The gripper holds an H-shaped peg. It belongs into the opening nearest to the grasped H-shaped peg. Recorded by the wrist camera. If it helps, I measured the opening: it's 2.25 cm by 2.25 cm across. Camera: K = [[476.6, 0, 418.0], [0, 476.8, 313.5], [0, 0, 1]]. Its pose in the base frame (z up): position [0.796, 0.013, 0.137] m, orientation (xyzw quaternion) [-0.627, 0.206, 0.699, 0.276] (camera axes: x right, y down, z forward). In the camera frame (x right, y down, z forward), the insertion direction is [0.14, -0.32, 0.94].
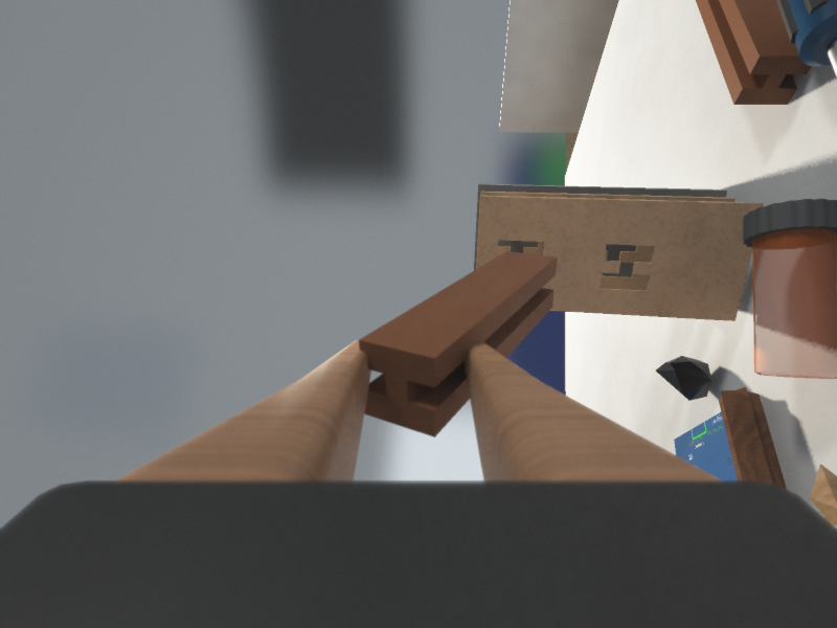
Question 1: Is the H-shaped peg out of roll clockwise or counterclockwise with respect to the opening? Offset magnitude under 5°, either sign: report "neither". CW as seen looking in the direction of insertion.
neither

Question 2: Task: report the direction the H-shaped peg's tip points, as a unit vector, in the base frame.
[-0.44, 0.82, -0.38]

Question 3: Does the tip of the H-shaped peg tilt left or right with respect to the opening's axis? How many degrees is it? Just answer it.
22.1° right

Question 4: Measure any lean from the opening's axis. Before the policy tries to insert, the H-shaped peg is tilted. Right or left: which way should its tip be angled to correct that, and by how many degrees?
Left, 22.1 degrees

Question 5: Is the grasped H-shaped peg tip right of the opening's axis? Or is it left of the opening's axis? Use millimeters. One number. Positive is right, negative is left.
2.1

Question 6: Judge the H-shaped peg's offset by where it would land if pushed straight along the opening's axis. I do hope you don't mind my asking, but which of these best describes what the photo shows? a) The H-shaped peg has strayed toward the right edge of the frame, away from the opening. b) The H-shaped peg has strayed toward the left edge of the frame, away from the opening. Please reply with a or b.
a

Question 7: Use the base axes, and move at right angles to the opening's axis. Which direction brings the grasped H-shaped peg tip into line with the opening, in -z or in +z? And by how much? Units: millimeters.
2.1 mm +z

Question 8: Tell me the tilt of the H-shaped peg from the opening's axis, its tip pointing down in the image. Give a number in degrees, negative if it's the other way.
-2.6

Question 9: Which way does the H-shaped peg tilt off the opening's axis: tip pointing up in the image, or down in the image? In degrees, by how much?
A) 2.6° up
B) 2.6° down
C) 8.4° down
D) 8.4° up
A

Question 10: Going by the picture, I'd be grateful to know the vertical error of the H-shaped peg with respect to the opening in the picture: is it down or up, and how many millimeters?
Up, 0.9 mm

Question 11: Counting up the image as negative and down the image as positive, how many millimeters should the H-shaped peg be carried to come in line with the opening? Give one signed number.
+0.9 mm

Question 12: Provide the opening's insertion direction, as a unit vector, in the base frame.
[-0.52, 0.85, 0.00]
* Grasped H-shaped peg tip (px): x=529, y=279
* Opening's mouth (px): x=519, y=263
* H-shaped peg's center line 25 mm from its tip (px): x=509, y=295
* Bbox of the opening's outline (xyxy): [495, 240, 544, 285]
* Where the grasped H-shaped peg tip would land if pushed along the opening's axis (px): x=523, y=261
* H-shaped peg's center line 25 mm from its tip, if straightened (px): x=534, y=295
